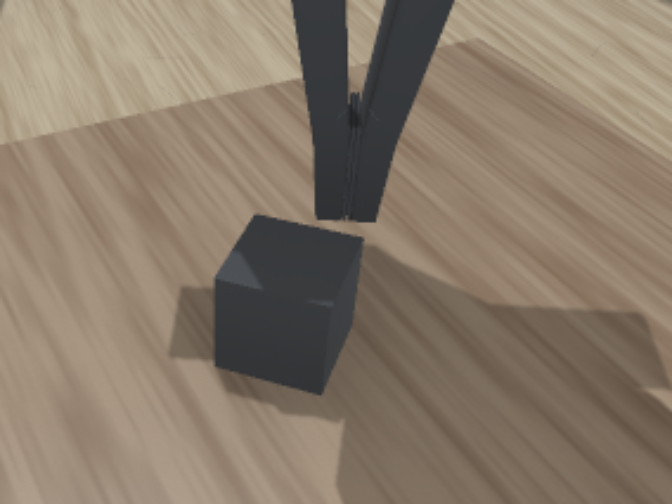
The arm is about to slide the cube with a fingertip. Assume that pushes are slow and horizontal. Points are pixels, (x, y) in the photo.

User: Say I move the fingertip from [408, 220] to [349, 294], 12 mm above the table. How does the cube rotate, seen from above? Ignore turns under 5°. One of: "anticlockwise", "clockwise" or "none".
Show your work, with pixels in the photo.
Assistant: In the photo, it goes mostly down.
The center of mass is at [287, 303].
The push's line passes right of the center of mass.
Pushing down, right of the center of mass, turns it clockwise.
Answer: clockwise
